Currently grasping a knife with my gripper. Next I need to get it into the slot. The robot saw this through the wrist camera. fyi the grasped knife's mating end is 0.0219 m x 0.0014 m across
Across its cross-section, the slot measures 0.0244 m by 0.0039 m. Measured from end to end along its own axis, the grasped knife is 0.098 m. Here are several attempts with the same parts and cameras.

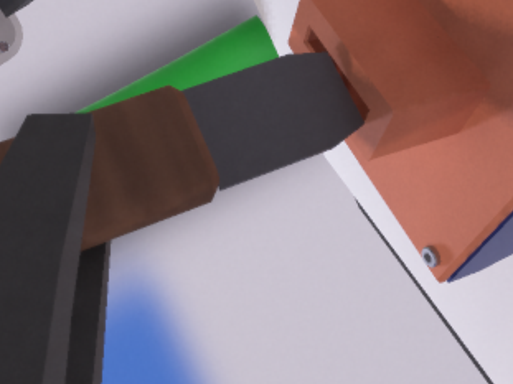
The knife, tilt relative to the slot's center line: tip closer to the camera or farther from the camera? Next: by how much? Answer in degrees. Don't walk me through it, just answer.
Closer, 6.5 degrees

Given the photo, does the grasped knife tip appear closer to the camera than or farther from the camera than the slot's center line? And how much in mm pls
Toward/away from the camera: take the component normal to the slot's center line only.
Closer, 3.8 mm

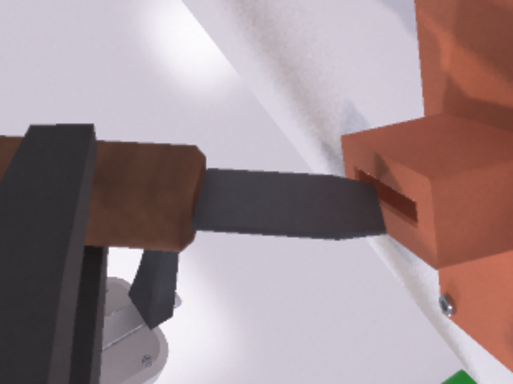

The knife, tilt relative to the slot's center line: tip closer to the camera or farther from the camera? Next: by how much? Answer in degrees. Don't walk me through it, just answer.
Closer, 11.9 degrees

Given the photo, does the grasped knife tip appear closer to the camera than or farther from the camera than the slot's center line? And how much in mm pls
Closer, 4.7 mm
